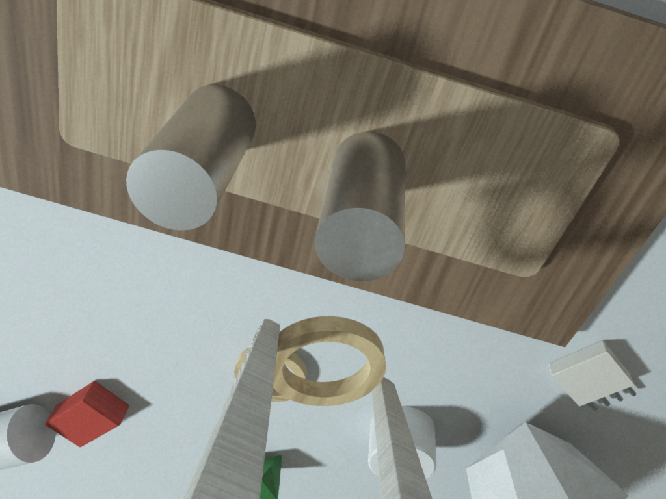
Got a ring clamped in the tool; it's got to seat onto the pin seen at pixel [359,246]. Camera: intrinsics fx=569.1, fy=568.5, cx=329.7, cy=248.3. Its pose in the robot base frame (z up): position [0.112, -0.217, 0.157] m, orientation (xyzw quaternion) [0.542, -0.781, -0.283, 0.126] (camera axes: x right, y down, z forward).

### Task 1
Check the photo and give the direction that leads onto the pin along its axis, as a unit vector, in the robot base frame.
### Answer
[0.00, 0.00, -1.00]

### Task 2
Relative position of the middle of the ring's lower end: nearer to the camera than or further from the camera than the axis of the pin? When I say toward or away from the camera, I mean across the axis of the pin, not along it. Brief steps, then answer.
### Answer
Leading end at [325, 355], pin at [359, 246]
Gap along the axis ≈ 6.0 mm
Pushed straight on, it lands at [328, 338]
Its miss has a component of 95.4 px further from the camera
Scale that way ≈ 3.14 px/mm
Offset = 95.4 / 3.14 = 30.4 mm
Final answer: further

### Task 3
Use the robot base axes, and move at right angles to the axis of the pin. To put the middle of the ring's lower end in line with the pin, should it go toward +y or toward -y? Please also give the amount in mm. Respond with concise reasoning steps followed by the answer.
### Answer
Move to the right ≈ 4.2 mm, along [-0.47, -0.88, 0.00]
Move further from the camera ≈ -30.4 mm, along [-0.88, 0.47, 0.00]
y: 4.2 × -0.88 + -30.4 × 0.47 = -18.0 mm
Final answer: -y, 18.0 mm

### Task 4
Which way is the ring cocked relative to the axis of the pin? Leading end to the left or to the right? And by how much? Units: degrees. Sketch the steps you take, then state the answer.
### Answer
Leading end at [325, 355]
10 mm back along its center line: [327, 388]
If it were straight, that would be at [320, 386]
The difference has a component of 6.7 px to the right
At about 4.23 px/mm, that's 6.7 / 4.23 = 1.6 mm
Its back end leans asin(1.6 / 10) = 9° that way, so its leading end points to the left
Final answer: left, 9°

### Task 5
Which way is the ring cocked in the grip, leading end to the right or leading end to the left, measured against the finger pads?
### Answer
left

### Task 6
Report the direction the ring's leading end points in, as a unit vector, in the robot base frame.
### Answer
[0.13, 0.11, -0.99]

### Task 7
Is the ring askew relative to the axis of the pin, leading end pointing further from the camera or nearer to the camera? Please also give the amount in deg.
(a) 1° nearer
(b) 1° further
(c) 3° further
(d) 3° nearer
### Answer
d

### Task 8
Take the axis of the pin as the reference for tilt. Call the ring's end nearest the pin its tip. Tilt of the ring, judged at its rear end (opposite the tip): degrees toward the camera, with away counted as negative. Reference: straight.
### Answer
-3°

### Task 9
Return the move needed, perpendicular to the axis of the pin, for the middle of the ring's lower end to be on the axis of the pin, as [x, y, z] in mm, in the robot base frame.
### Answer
[24.9, -18.0, 0.0]

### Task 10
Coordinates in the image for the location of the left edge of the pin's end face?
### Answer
[314, 239]

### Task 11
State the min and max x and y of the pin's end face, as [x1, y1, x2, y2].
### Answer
[315, 207, 404, 281]

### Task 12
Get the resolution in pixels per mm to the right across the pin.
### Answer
4.4

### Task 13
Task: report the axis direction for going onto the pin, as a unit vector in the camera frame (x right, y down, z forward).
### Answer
[0.11, -0.58, 0.81]

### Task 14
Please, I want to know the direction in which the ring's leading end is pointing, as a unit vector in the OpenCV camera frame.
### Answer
[-0.04, -0.64, 0.77]
